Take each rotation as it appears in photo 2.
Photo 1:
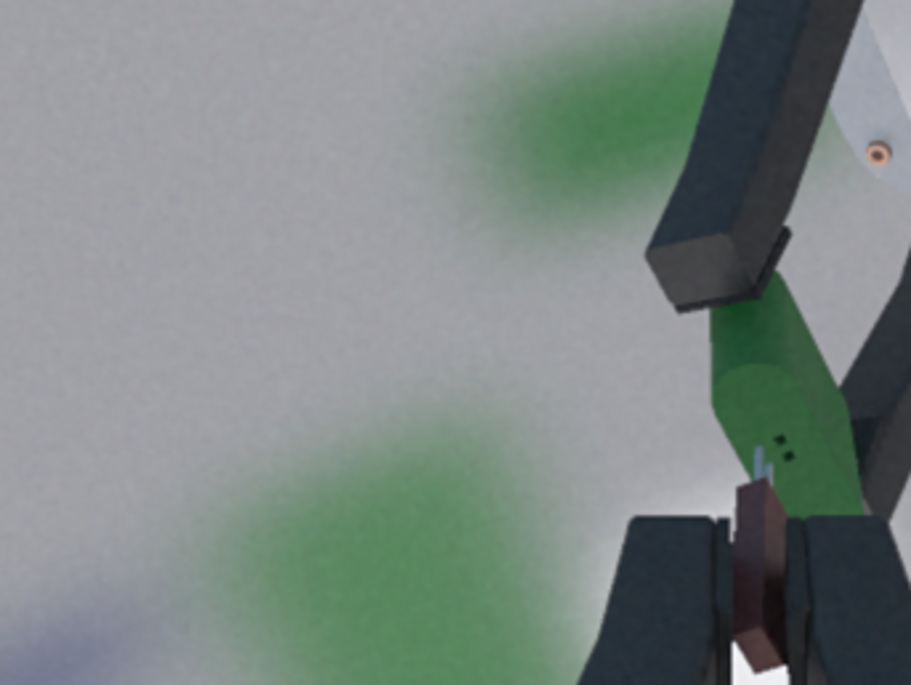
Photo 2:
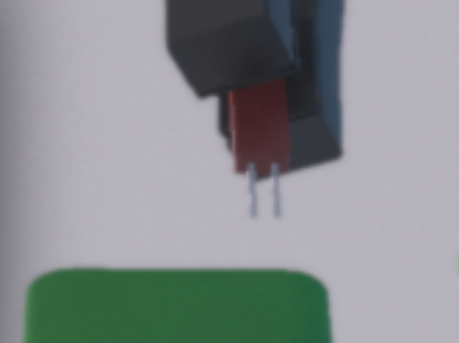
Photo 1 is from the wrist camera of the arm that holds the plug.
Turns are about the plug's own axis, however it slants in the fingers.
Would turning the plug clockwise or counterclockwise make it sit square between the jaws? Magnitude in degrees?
25.2° counterclockwise
